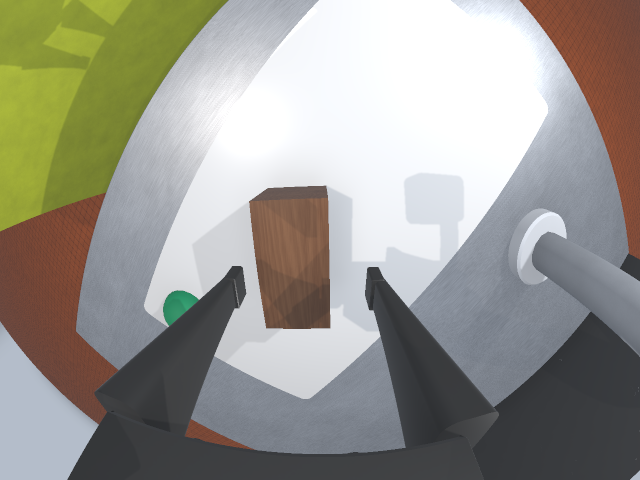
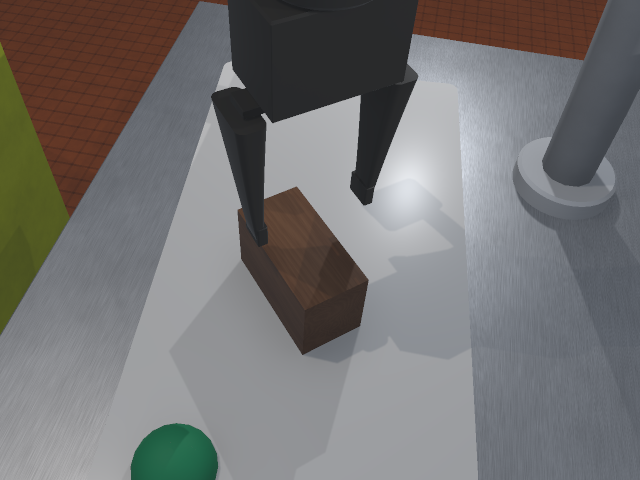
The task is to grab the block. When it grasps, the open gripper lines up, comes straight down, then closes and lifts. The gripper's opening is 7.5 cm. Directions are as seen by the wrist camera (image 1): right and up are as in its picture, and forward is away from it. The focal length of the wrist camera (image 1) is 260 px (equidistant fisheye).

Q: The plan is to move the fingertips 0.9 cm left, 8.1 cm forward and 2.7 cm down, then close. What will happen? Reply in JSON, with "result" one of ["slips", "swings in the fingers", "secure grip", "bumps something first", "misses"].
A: {"result": "secure grip"}
